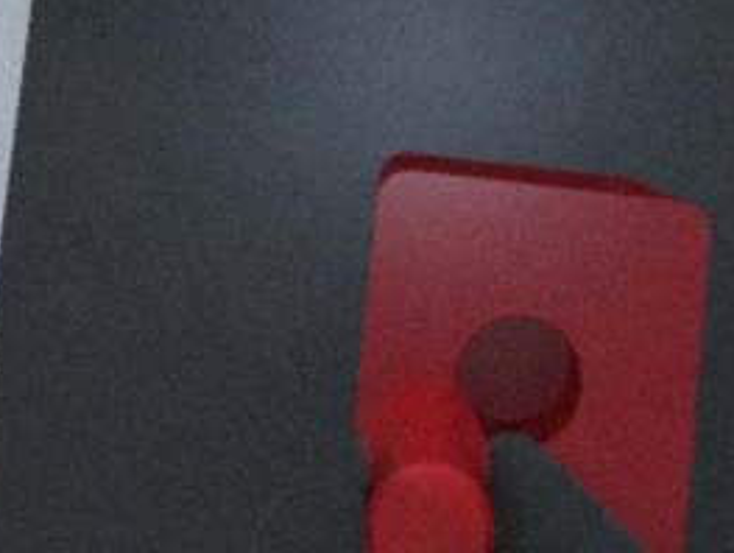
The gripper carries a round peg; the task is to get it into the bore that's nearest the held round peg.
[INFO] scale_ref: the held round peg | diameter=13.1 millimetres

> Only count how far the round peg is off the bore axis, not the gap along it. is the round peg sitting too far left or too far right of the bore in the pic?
too far left

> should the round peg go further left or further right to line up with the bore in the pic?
further right

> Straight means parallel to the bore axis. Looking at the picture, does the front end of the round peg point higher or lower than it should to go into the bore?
higher

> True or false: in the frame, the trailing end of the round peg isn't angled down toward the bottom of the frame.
False

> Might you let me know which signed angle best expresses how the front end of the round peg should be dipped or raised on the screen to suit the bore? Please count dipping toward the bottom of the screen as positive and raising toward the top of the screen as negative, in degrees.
+2.2°

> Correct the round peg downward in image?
No

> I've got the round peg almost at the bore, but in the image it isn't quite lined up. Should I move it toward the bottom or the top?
top
